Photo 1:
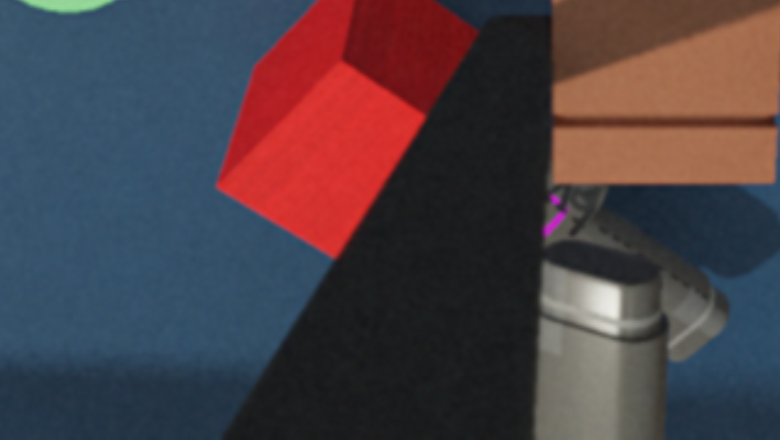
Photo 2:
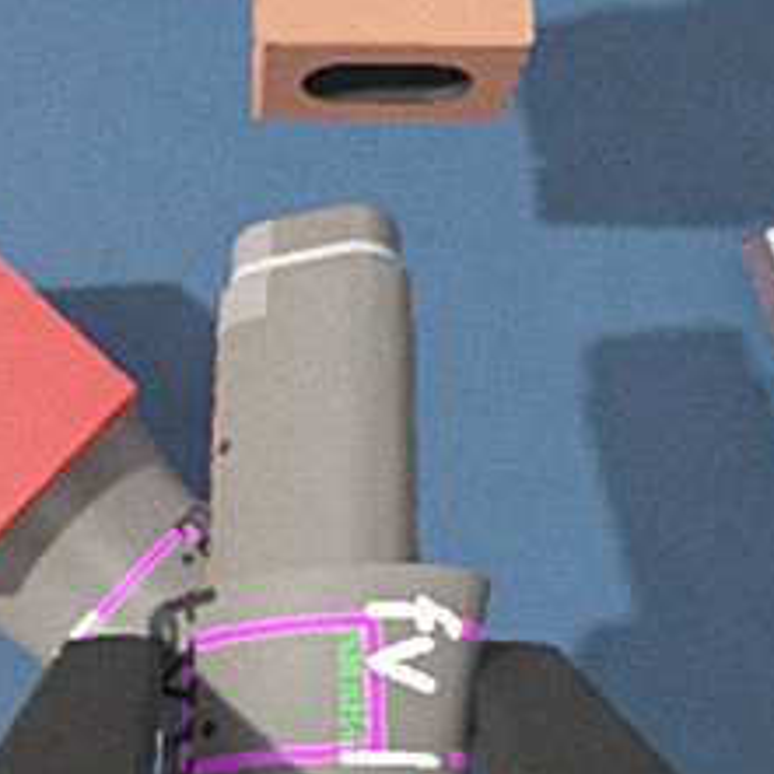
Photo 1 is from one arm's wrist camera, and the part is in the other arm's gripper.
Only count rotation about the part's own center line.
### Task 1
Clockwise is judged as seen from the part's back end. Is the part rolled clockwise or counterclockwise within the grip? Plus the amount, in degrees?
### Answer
counterclockwise, 26°
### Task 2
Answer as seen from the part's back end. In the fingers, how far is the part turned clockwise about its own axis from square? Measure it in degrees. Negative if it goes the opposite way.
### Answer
-26
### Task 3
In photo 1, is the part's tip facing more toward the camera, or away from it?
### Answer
toward
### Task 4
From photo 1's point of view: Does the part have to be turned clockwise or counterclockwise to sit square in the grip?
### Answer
counterclockwise
